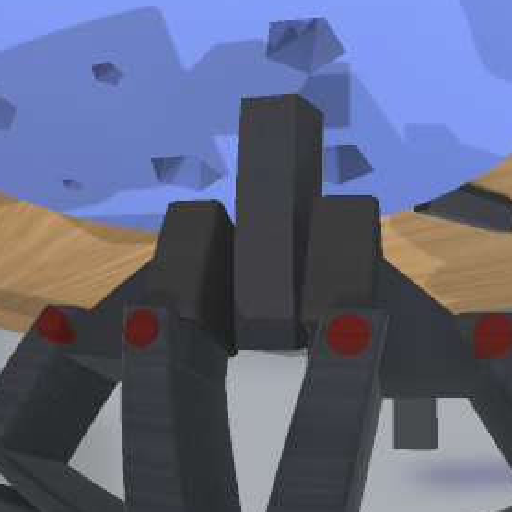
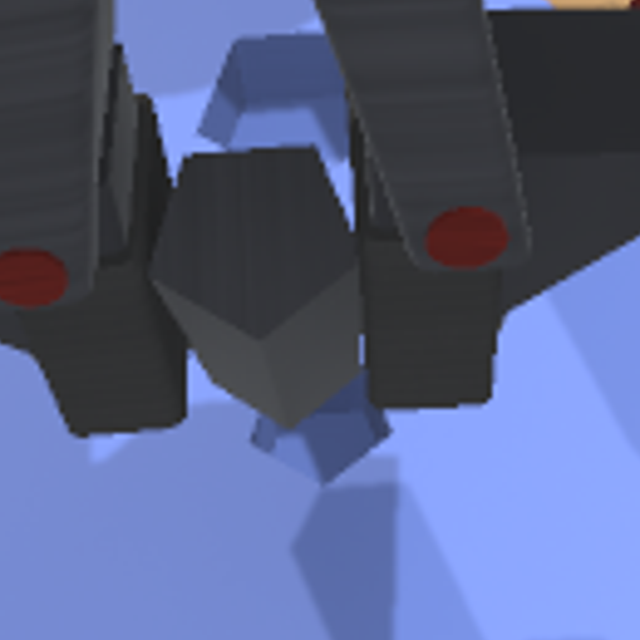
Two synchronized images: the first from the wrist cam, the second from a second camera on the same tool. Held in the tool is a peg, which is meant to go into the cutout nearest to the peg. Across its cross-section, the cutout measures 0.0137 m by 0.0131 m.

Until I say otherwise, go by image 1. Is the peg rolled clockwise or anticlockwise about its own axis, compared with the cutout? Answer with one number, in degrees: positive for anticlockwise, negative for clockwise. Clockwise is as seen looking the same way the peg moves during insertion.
0.0

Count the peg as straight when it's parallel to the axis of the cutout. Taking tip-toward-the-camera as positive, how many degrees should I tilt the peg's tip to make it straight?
-13.9 degrees

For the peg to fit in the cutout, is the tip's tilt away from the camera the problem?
No

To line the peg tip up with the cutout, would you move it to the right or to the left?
Right

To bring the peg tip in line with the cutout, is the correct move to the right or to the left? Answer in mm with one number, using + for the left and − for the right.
-2.2
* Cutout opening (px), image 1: (303, 45)
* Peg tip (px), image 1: (278, 110)
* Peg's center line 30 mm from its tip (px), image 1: (275, 317)
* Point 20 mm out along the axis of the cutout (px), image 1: (288, 146)
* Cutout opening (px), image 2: (320, 416)
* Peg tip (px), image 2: (285, 354)
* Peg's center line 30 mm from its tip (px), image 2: (258, 251)
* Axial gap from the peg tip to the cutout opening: 13.4 mm
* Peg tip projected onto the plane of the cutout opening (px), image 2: (296, 417)
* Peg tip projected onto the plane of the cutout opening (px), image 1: (289, 46)
